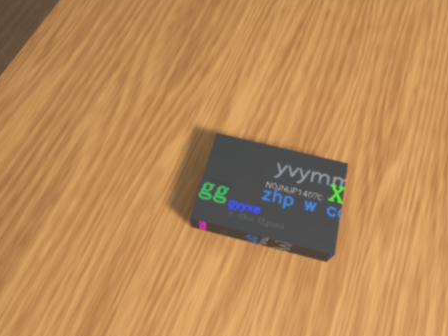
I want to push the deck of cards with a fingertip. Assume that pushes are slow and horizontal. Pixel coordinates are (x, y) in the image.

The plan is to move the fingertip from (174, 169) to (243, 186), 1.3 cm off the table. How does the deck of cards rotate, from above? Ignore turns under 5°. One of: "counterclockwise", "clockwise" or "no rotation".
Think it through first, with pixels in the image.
In the image, it goes mostly right.
The center of mass is at (269, 195).
The push's line passes through the center of mass.
Pushing right, through the center of mass, slides it with almost no turn.
Answer: no rotation
